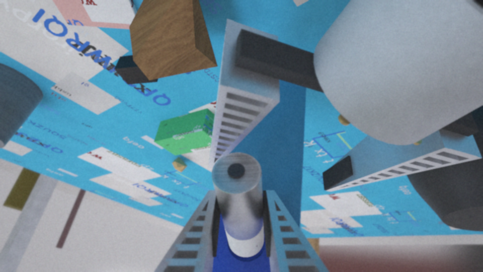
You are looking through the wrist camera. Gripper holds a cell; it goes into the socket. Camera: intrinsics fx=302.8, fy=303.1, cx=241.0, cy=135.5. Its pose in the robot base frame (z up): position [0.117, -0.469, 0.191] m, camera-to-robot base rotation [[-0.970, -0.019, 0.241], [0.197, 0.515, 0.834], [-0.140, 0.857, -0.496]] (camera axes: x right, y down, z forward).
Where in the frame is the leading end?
[246, 239]
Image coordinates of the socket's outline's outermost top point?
[246, 222]
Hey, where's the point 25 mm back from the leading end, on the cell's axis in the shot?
[243, 220]
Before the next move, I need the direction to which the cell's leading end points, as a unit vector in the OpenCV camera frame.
[0.07, 0.66, 0.75]
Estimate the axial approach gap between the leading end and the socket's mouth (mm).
2.1 mm
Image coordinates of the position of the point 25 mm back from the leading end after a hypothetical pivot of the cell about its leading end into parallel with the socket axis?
[237, 228]
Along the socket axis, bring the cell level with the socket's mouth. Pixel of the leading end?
[246, 240]
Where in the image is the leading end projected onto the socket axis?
[246, 239]
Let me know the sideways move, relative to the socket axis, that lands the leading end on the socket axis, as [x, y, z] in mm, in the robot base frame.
[0.0, 0.0, 0.1]
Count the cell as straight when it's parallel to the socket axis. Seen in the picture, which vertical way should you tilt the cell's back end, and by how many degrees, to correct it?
Down, 10°
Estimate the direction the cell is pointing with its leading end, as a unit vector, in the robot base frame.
[0.10, 0.98, 0.18]
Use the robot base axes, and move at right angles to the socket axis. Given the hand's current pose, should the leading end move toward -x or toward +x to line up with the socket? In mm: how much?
0.0 mm
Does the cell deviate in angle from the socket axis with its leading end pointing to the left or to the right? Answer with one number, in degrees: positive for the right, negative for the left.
-7
